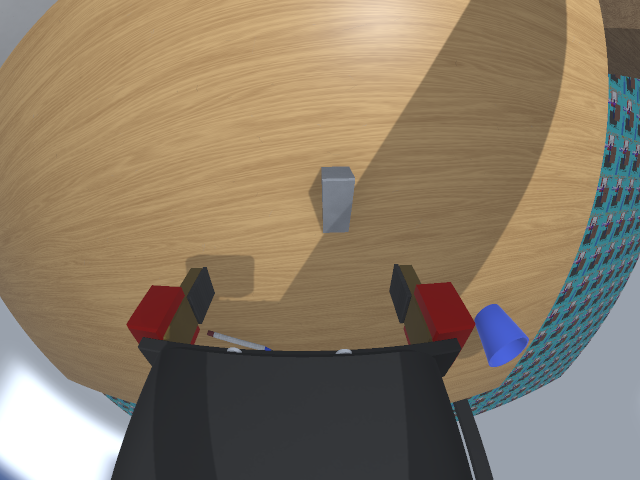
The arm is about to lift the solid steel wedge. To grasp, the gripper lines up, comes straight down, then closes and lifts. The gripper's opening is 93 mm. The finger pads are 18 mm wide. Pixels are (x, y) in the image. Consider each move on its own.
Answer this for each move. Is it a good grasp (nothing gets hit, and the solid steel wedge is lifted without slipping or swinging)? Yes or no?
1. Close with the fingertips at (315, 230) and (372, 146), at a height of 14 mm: No
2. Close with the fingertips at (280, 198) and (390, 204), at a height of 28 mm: Yes
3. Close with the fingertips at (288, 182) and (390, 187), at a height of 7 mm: Yes
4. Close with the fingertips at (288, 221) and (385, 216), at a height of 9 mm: Yes
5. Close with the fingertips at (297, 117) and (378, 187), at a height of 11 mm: No
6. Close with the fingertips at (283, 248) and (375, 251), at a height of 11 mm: No
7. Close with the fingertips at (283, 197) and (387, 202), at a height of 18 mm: Yes
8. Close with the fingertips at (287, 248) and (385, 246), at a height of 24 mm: No
